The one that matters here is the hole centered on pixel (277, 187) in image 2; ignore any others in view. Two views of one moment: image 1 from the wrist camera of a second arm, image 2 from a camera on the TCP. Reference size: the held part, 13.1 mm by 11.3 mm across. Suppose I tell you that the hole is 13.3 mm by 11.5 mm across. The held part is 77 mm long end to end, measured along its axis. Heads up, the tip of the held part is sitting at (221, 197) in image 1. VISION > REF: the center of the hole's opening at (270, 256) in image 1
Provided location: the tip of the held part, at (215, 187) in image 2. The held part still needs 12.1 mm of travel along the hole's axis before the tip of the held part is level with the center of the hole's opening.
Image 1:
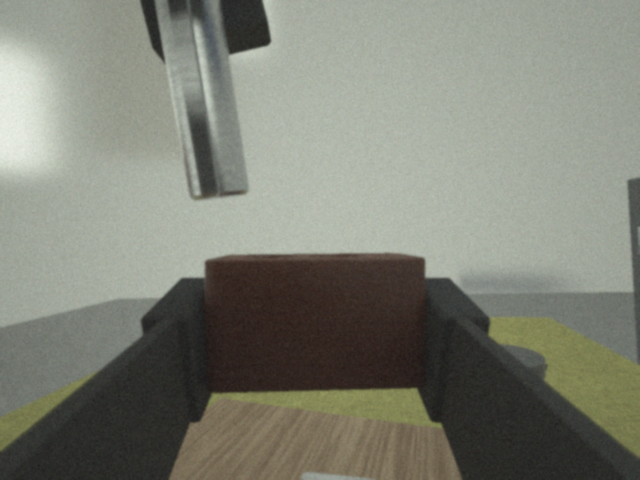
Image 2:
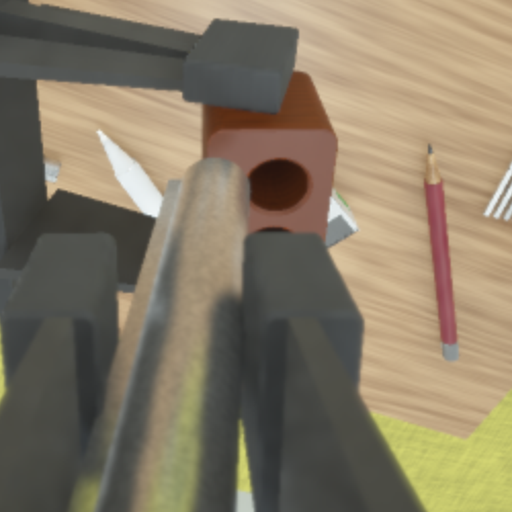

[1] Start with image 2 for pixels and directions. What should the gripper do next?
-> Swing the held part's rear end 5 degrees to the right and 8 degrees away from the viewer, pivoting on its leading end. Move the held part 1.0 cm to the right and 1.0 cm away from the viewer. Then slide it straight in.
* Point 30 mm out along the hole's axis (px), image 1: (269, 126)
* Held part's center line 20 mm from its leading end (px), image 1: (203, 90)
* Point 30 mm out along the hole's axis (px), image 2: (305, 303)
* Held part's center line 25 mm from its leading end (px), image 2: (202, 274)
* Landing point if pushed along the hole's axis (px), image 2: (211, 149)
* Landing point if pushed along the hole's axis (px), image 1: (221, 260)
